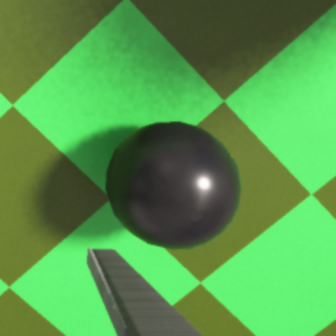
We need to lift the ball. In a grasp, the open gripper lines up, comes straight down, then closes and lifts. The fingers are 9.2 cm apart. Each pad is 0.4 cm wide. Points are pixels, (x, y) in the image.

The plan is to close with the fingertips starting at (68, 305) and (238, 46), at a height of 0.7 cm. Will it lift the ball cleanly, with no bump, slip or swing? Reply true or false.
true
